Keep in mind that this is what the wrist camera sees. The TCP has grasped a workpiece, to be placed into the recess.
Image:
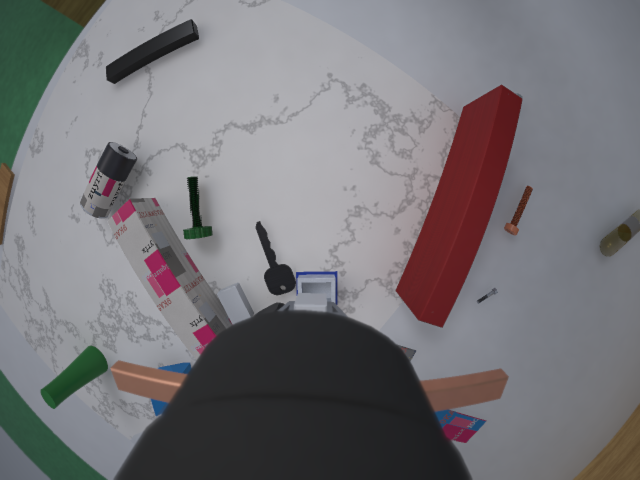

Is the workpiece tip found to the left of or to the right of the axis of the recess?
left

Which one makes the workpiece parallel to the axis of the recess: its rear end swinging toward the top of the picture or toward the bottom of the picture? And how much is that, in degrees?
0°

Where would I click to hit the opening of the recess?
(316, 292)

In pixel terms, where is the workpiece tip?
(312, 301)

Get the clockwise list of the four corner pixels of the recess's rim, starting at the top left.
(301, 282), (331, 282), (331, 301), (302, 302)

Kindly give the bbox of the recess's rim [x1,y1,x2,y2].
[301, 282, 331, 302]

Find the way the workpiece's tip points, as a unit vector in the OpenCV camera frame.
[0.00, -0.04, 1.00]

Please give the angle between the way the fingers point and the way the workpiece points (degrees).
9

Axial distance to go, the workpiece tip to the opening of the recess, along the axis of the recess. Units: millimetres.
Unclear when looking along the axis: about 18 to 37 mm. A side view would help.

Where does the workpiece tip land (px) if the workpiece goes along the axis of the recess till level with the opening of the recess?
(313, 292)
